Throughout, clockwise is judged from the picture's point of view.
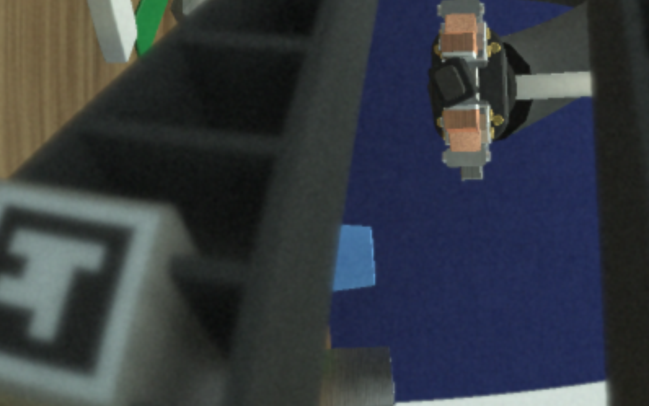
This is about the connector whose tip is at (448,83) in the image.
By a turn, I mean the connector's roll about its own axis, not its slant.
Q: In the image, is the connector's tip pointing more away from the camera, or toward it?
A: Toward

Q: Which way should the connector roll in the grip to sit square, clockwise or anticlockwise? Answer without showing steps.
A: Clockwise

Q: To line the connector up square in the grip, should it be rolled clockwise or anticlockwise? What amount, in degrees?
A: 22.6° clockwise
